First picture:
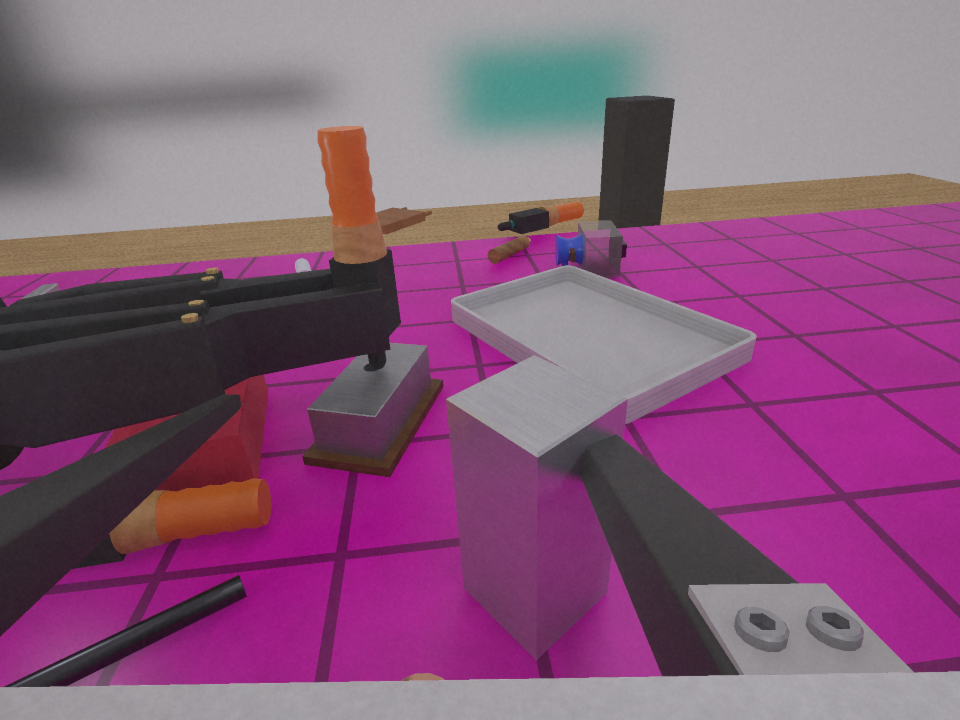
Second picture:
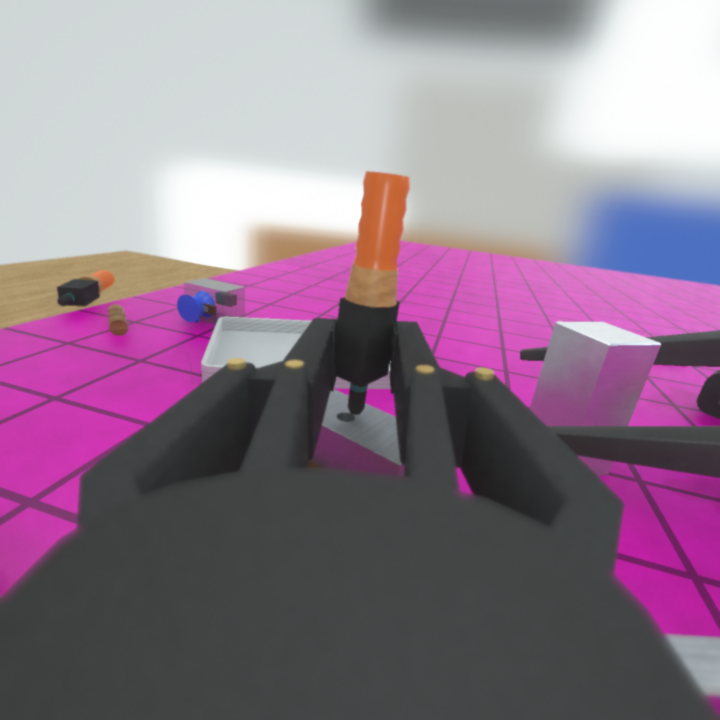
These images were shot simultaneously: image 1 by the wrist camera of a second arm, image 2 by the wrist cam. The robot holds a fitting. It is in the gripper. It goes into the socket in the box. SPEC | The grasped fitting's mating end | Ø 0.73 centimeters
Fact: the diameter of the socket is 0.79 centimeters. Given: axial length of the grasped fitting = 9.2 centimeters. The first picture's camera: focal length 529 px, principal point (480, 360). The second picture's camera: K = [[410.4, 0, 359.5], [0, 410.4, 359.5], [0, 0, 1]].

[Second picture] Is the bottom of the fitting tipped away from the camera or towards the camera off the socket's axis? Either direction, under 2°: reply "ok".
ok
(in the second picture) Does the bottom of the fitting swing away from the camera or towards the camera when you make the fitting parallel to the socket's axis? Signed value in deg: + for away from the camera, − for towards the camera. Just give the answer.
0.0
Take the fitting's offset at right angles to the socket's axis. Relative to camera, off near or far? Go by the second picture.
Far
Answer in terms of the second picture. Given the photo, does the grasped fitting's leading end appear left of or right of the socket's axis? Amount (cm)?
right, 0.37 cm
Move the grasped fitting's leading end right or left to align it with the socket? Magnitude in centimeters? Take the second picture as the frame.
left, 0.37 cm
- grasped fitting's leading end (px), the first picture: (378, 366)
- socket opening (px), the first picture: (372, 367)
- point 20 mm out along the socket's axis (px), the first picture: (365, 324)
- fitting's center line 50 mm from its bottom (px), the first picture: (360, 250)
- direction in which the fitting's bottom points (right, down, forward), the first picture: [0.04, 0.87, 0.50]
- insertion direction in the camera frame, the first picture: [0.05, 0.87, 0.49]
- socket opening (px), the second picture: (345, 417)
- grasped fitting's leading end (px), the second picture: (355, 412)
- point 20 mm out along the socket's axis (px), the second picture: (350, 373)
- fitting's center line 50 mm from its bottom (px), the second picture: (371, 296)
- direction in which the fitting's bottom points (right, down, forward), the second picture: [-0.12, 0.92, 0.37]
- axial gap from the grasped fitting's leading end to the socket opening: 0.17 cm
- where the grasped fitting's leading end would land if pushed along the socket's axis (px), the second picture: (354, 415)
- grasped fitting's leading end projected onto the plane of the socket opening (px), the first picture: (379, 369)
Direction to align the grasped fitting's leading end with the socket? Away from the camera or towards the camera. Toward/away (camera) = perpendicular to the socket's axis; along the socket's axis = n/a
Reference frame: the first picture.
away
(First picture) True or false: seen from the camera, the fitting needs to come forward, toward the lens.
False
